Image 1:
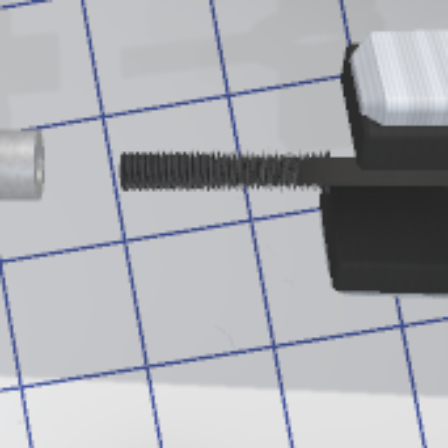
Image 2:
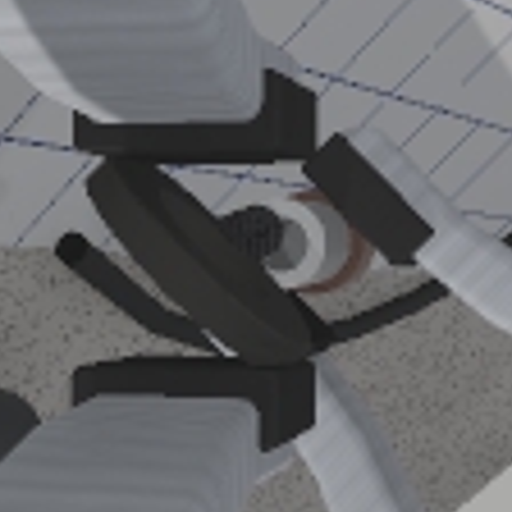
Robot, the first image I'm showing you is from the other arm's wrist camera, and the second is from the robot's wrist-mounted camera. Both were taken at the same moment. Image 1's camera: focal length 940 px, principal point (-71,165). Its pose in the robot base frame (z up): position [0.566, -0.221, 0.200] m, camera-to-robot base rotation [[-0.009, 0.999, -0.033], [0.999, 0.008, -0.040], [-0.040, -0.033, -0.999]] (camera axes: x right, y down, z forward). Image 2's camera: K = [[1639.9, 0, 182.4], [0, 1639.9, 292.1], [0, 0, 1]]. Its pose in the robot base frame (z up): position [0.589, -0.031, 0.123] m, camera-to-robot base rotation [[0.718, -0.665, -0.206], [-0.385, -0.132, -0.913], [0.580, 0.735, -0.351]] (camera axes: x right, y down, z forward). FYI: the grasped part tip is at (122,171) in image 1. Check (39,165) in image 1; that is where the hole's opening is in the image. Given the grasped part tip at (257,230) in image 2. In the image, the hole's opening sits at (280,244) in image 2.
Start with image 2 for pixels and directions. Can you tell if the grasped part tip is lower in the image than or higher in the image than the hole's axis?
higher

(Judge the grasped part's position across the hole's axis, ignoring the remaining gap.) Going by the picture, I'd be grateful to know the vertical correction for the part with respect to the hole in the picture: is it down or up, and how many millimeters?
Down, 1.6 mm

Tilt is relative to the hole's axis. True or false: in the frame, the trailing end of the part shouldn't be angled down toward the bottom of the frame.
True

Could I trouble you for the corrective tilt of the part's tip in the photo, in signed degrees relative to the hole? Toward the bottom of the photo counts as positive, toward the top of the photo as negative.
+4°

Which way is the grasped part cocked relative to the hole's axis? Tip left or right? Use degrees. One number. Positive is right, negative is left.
-3

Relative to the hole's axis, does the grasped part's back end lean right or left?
right
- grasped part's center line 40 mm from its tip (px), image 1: (426,171)
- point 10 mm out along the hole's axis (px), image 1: (107,165)
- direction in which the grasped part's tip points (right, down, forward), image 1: [-0.94, 0.00, 0.35]
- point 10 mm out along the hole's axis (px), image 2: (263,245)
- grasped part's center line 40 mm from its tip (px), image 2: (193,262)
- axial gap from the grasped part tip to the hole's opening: 12.1 mm
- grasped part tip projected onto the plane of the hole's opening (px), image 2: (278,230)
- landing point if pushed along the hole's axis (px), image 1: (40,171)
